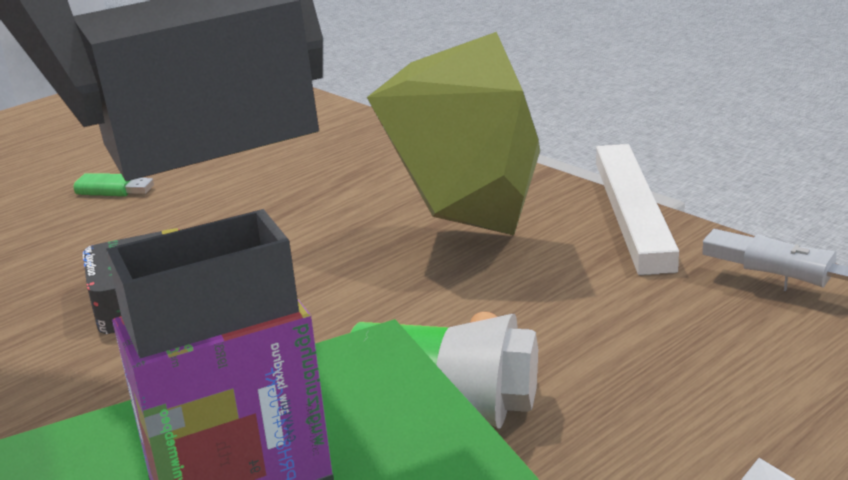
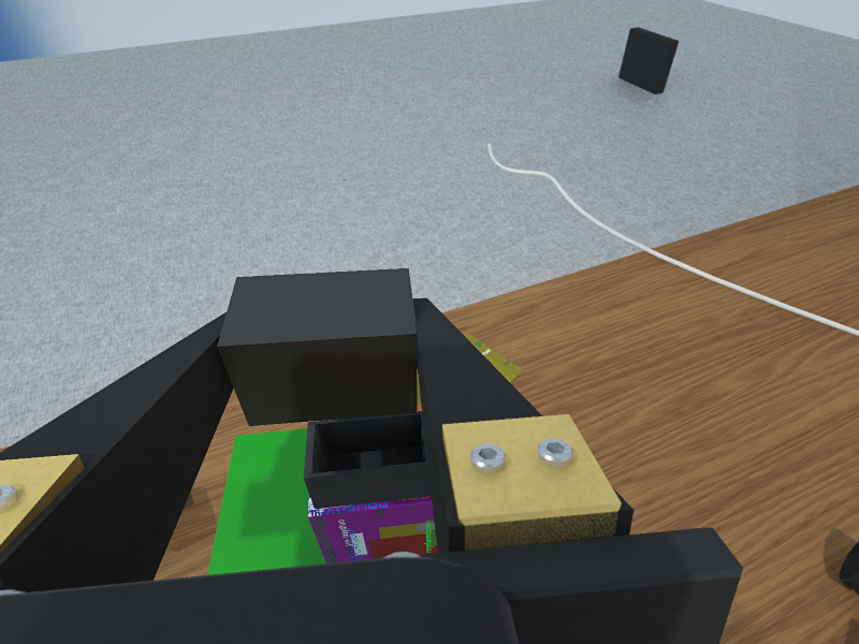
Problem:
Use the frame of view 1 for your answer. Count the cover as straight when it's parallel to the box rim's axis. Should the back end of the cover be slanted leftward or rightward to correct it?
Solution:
It should be slanted rightward.

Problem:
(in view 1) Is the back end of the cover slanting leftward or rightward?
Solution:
It slants leftward.

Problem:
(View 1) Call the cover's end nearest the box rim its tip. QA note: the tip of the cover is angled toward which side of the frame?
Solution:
Right

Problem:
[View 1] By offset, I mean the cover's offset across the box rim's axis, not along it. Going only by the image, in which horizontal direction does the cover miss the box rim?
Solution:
Rightward
